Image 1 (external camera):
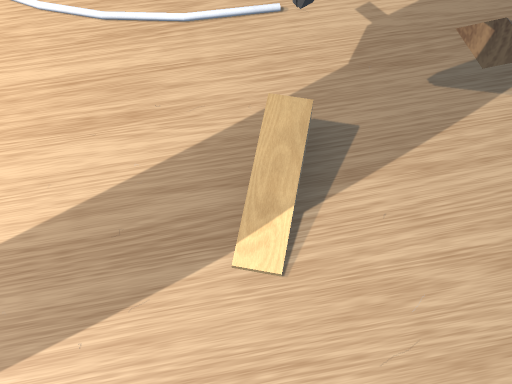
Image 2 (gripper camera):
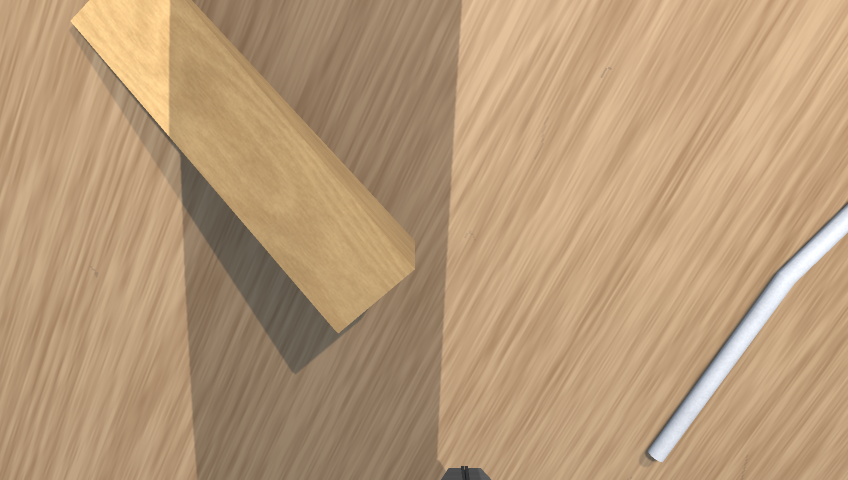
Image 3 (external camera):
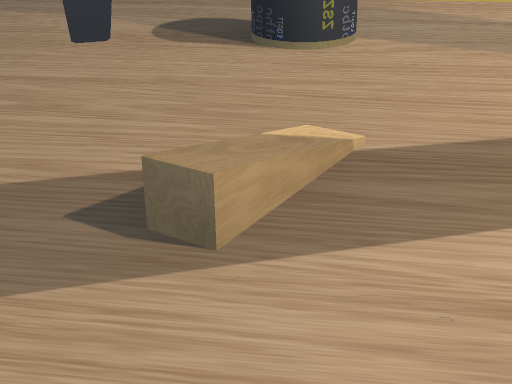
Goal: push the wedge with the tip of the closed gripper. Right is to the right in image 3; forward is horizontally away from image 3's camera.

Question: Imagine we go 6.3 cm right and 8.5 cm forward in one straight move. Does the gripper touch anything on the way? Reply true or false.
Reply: false
